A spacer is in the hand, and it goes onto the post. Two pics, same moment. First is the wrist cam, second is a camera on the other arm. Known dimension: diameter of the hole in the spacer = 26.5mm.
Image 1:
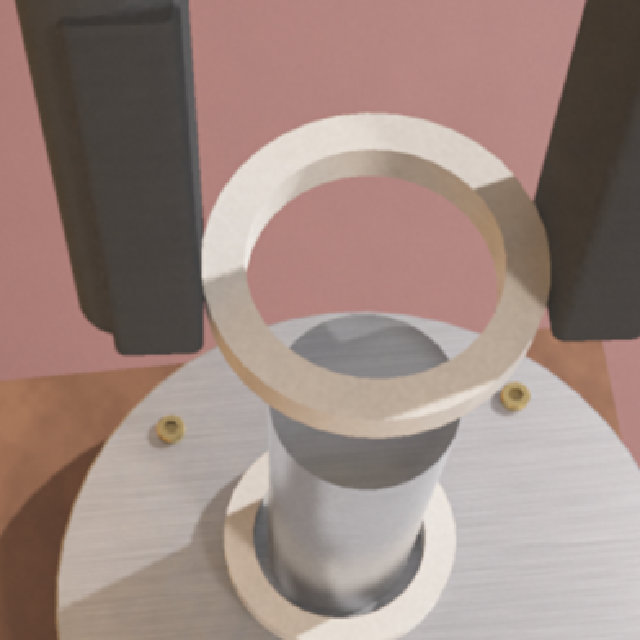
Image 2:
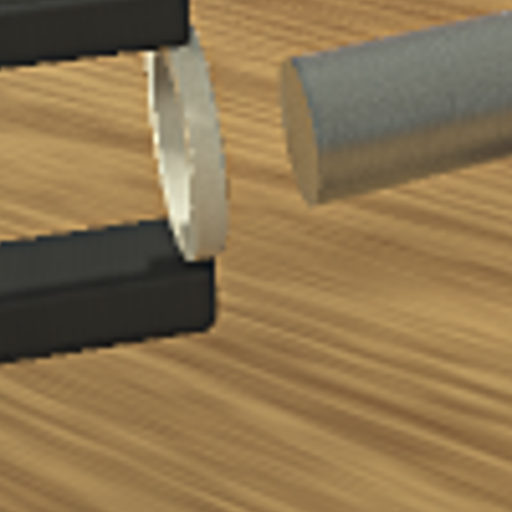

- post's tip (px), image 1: [365, 400]
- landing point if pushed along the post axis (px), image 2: [286, 113]
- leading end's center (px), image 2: [201, 133]
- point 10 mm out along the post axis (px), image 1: [373, 358]
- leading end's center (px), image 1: [370, 283]
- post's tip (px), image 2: [298, 132]
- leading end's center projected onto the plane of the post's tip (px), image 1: [360, 342]
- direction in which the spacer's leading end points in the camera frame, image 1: [0.03, 0.28, 0.96]
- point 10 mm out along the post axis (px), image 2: [231, 148]
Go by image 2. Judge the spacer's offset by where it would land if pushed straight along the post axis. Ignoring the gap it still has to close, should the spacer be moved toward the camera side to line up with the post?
Yes
